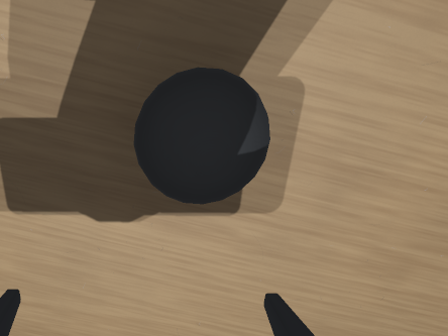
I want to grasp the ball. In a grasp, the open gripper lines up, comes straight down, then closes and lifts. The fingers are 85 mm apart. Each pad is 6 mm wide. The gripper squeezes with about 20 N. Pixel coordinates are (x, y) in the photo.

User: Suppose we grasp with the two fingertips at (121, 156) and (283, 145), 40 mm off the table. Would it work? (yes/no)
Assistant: yes
